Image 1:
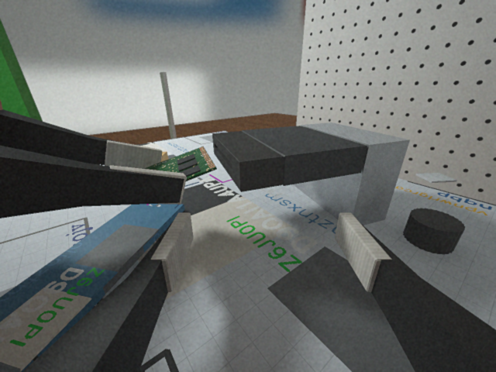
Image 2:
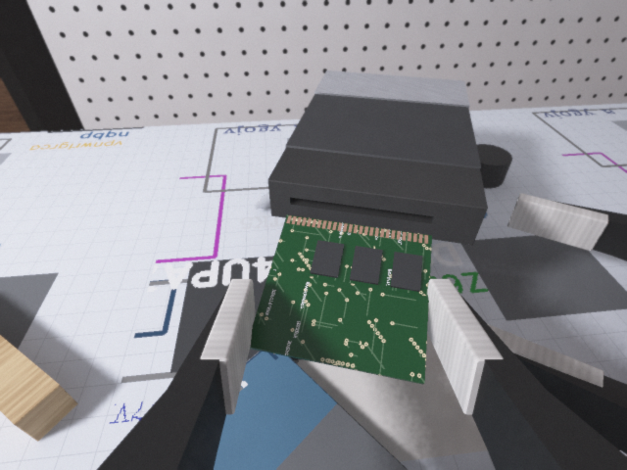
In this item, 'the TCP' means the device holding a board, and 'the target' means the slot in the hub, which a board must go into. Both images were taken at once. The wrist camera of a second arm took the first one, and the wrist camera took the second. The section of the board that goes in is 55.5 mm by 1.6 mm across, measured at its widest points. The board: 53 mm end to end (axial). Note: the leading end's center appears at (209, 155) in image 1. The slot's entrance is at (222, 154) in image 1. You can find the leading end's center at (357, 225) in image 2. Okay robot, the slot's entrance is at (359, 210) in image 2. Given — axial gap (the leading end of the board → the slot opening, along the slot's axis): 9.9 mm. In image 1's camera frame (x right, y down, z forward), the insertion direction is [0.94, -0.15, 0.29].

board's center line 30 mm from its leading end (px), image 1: (170, 171)
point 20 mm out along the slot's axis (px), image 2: (352, 243)
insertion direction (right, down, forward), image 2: [0.22, -0.66, 0.72]
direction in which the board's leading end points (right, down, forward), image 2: [0.21, -0.83, 0.52]
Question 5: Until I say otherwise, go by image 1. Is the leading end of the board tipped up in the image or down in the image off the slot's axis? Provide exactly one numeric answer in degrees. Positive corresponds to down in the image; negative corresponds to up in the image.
-15
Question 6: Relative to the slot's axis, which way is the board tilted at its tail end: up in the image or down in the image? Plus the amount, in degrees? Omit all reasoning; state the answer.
down, 15 degrees
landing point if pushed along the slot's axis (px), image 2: (360, 210)
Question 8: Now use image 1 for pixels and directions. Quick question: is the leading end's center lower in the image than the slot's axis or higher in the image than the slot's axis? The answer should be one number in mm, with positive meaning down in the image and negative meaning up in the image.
-0.1
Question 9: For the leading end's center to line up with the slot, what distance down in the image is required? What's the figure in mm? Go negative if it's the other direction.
+0.1
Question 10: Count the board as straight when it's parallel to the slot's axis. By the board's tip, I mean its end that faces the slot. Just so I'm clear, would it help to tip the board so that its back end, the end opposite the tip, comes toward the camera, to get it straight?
Yes
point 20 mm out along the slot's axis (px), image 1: (195, 157)
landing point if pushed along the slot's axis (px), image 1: (222, 154)
